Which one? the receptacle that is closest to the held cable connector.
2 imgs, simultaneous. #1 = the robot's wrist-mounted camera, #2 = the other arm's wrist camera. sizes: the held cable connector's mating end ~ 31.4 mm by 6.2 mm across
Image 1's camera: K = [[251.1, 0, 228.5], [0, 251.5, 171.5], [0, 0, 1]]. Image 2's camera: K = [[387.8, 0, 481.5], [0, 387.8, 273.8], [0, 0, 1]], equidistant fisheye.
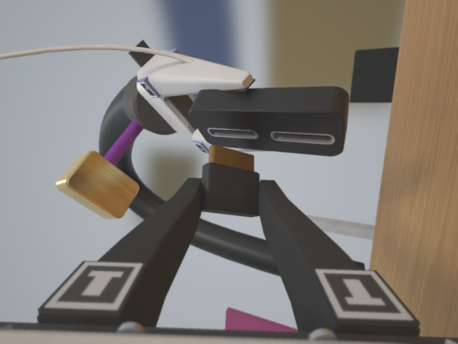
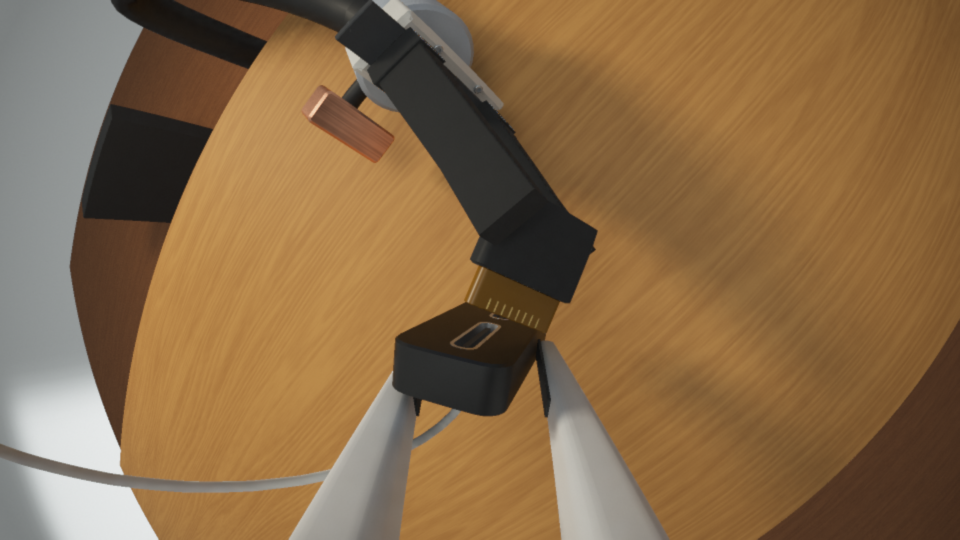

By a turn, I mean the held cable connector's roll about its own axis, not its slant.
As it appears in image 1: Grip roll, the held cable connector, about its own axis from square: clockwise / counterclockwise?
clockwise
